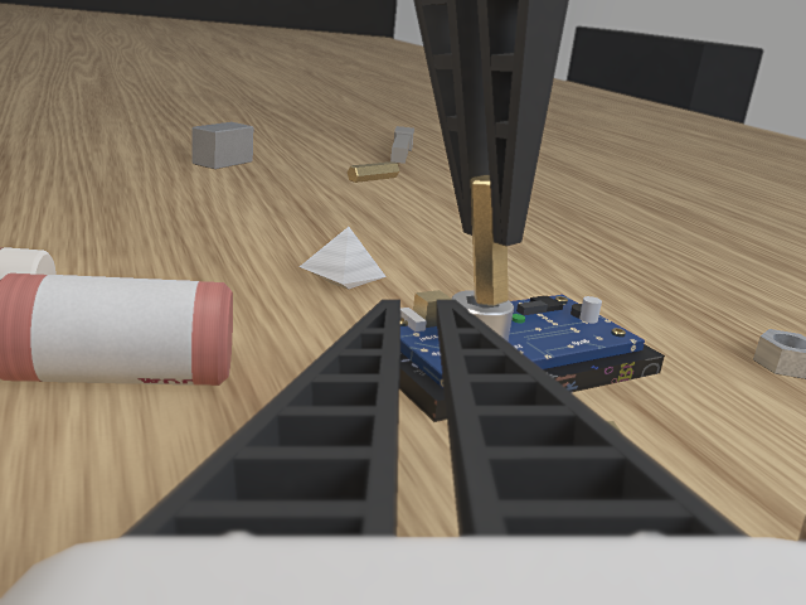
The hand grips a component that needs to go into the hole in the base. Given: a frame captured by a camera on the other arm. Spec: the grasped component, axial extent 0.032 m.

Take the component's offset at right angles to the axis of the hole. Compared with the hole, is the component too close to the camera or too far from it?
Too close
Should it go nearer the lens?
No
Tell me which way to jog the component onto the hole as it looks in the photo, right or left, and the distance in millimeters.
Left, 2 millimeters
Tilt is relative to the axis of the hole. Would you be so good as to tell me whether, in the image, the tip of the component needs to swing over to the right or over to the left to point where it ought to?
It needs to swing 10° over to the left.
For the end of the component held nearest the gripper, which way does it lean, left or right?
left
